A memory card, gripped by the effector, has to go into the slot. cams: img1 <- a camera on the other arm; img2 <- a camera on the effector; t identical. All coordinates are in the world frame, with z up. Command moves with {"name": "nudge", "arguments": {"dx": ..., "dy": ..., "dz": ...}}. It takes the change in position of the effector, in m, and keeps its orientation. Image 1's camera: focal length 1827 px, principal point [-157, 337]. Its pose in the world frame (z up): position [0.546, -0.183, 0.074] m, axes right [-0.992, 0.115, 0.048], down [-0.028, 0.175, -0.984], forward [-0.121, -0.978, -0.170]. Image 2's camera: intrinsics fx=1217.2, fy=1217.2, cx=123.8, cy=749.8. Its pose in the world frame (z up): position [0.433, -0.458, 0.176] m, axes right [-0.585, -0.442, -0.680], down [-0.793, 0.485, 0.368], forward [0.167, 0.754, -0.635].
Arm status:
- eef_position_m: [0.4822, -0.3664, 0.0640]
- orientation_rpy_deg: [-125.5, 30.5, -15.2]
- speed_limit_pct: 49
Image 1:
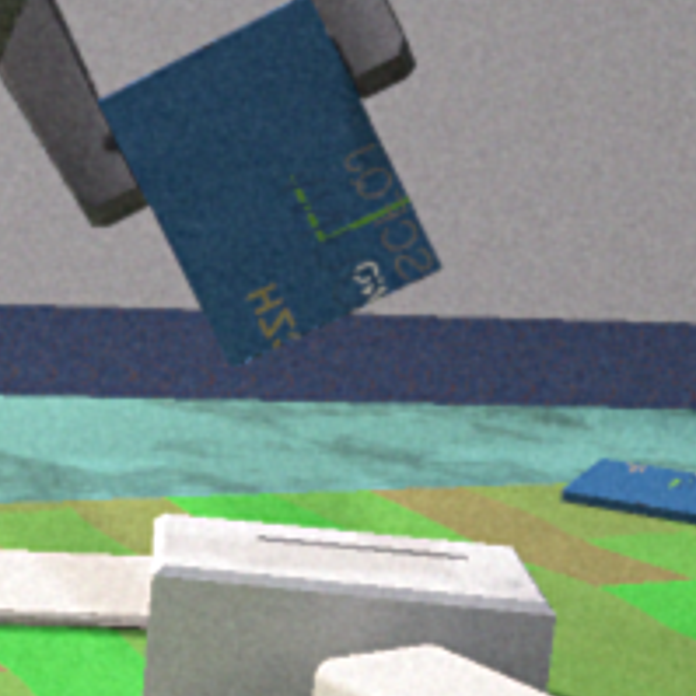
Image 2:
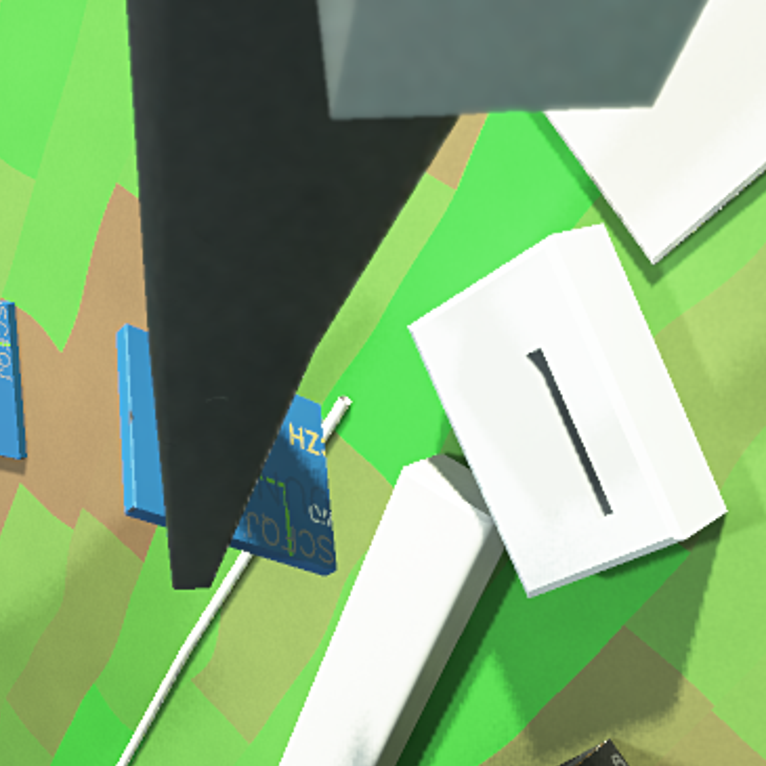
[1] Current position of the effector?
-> [0.4822, -0.3664, 0.0640]

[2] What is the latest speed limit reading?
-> 49%

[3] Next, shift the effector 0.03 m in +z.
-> {"name": "nudge", "arguments": {"dx": 0.0000, "dy": 0.0000, "dz": 0.0300}}
